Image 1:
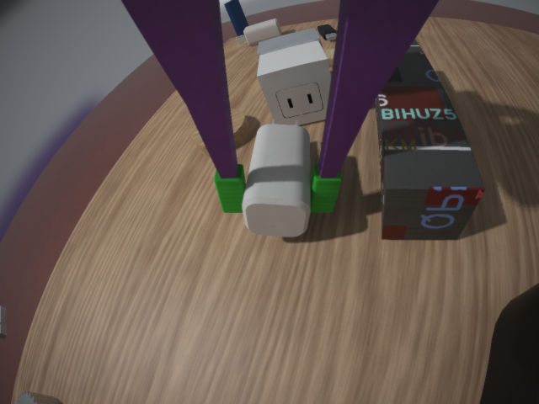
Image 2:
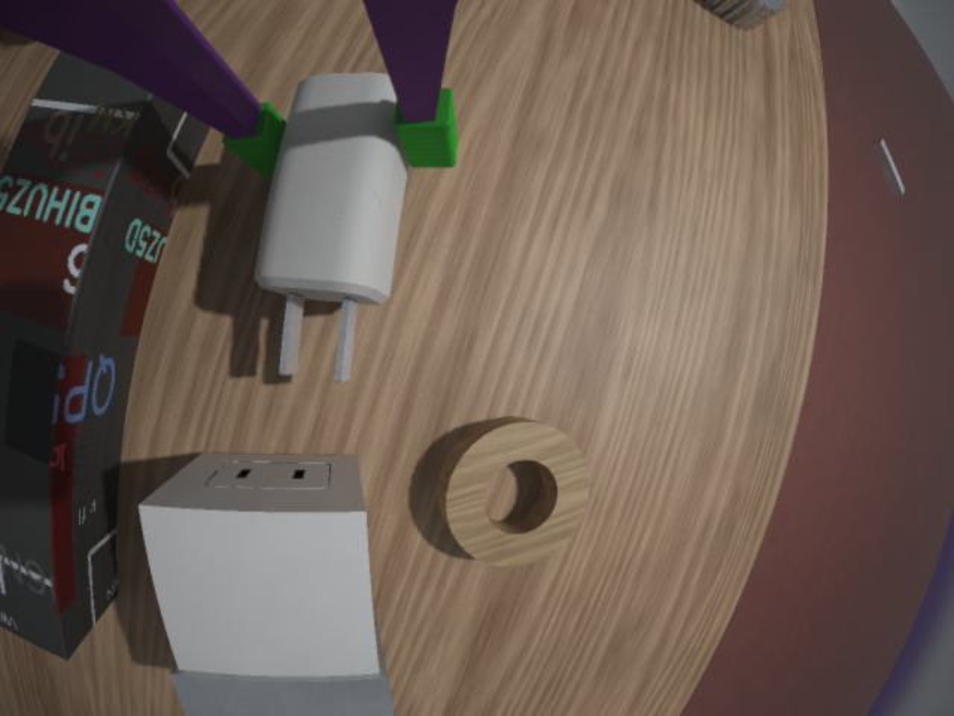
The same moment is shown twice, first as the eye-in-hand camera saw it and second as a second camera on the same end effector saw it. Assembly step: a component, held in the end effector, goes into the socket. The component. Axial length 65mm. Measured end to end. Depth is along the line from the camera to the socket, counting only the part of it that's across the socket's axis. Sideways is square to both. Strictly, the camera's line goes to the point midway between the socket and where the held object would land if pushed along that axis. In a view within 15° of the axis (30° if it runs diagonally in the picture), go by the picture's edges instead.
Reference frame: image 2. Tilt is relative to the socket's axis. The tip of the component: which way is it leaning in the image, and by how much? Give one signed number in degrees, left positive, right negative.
4.8°
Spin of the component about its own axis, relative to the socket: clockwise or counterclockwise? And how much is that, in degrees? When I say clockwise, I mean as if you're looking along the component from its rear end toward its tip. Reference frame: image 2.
Clockwise, 17.1°
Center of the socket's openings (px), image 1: (300, 100)
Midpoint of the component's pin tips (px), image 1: (285, 123)
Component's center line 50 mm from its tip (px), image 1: (278, 192)
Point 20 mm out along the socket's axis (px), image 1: (302, 118)
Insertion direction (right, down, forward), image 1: [-0.01, -0.79, 0.61]
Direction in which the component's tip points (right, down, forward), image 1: [0.08, -0.79, 0.60]
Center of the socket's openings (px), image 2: (271, 474)
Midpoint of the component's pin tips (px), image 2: (314, 378)
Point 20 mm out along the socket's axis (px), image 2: (267, 383)
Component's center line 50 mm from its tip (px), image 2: (347, 154)
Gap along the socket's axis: 21 mm
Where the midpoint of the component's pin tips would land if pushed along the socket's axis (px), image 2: (316, 474)
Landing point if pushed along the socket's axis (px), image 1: (283, 104)
